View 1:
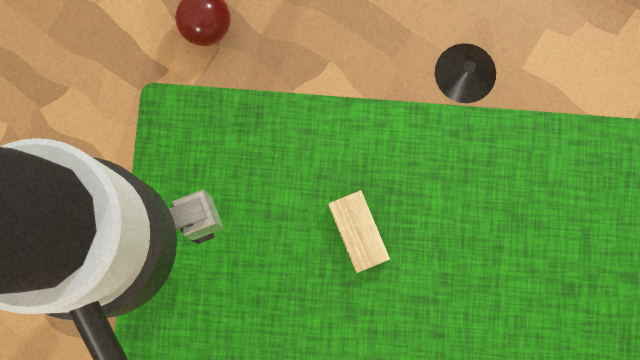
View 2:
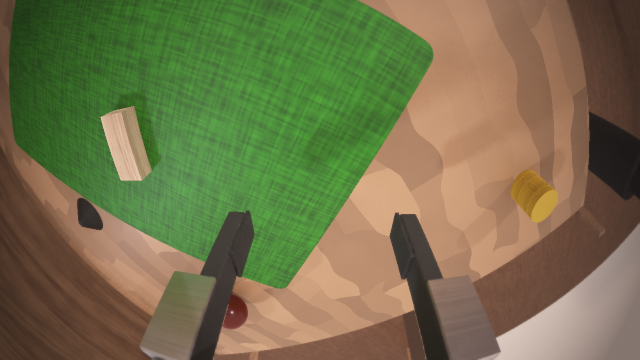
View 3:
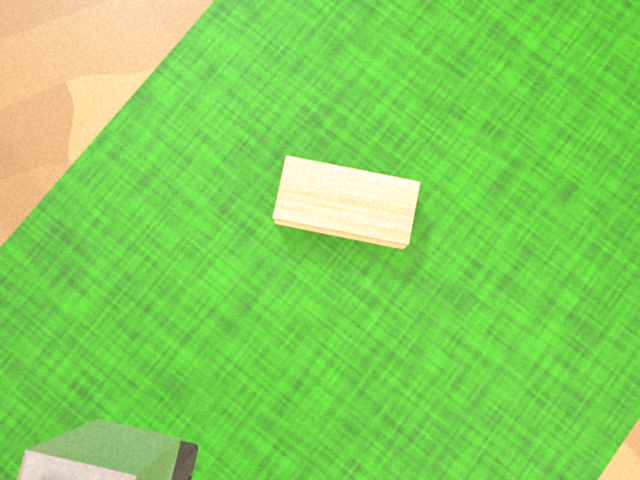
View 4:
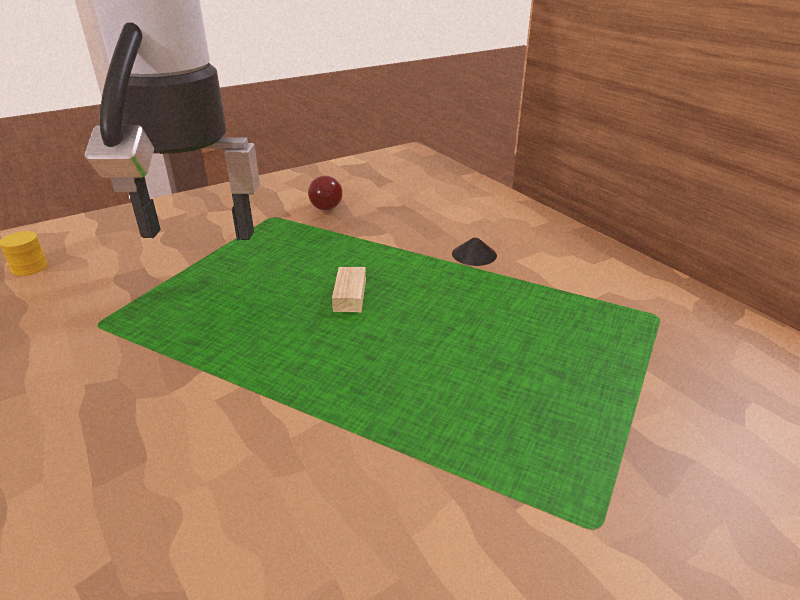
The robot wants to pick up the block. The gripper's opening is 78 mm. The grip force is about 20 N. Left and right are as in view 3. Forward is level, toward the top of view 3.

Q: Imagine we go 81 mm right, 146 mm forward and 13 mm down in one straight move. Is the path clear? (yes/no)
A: yes
